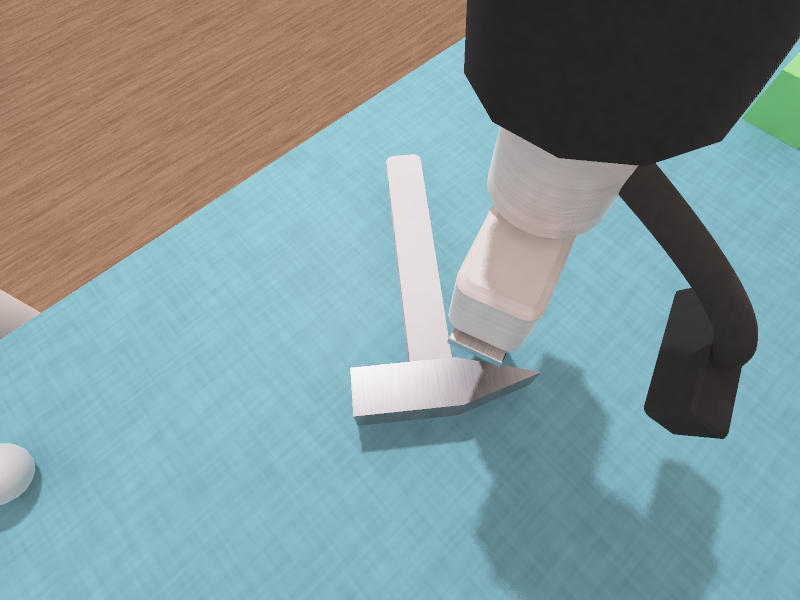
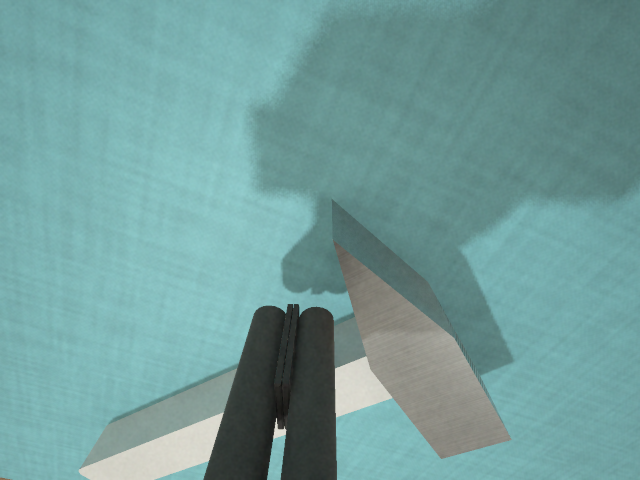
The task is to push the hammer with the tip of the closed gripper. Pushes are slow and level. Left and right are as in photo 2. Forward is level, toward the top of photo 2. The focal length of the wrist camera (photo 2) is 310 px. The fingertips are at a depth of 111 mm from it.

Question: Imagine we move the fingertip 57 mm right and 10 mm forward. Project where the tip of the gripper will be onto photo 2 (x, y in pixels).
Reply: [461, 306]

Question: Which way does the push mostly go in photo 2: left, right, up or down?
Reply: right

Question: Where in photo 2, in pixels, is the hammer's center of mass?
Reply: [400, 359]

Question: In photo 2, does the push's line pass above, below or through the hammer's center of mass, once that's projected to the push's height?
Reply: Above it

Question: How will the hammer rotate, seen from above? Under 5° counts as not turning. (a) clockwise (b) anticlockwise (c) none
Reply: a
